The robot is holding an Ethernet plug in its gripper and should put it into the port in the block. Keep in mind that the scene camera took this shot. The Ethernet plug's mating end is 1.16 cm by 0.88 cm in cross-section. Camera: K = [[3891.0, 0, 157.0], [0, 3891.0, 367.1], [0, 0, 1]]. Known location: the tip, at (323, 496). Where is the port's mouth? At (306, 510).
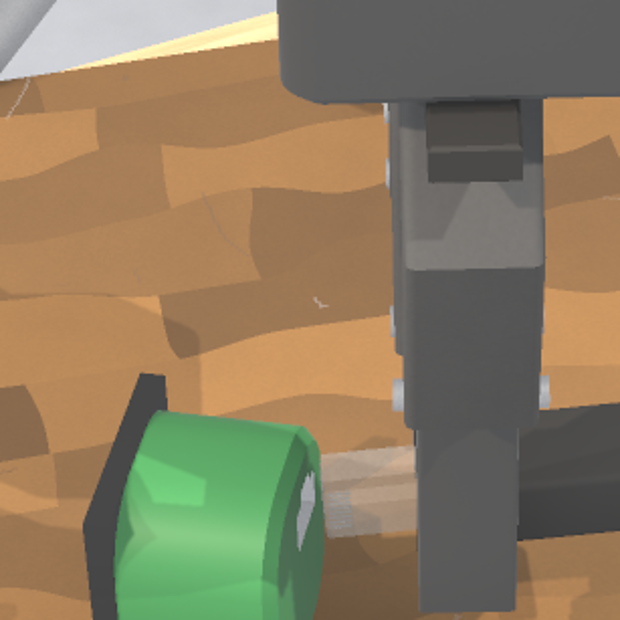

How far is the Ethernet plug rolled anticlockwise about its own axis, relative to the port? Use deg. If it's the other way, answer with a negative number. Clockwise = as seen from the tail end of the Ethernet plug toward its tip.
3

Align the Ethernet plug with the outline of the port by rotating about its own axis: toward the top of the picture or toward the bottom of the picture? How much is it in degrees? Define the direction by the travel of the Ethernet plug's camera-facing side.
up, 3°

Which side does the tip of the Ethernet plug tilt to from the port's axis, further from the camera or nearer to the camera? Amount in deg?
nearer, 8°

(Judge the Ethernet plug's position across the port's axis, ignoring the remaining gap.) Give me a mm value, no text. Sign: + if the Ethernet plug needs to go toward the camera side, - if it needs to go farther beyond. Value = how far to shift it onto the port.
-4

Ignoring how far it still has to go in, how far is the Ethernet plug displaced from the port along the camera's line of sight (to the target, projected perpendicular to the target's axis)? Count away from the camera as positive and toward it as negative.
-4 mm

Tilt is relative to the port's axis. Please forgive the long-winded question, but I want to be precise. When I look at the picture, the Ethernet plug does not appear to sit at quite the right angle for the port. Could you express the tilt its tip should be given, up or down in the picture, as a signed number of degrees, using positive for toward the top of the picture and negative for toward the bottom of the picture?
+12°

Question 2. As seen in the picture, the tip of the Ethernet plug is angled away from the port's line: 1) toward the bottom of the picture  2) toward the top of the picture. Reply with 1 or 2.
1
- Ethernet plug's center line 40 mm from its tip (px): (585, 469)
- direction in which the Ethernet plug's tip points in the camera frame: [-0.99, 0.10, 0.07]
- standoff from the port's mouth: 3 mm
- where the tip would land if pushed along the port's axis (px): (303, 494)
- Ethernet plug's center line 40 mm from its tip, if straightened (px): (583, 525)
